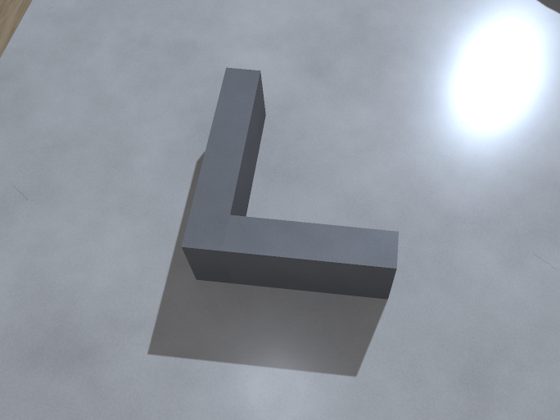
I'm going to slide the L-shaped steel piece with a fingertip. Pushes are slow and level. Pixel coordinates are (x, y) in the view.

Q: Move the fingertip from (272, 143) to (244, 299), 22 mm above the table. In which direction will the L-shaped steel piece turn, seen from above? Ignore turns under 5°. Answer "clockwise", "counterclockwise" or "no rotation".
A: no rotation
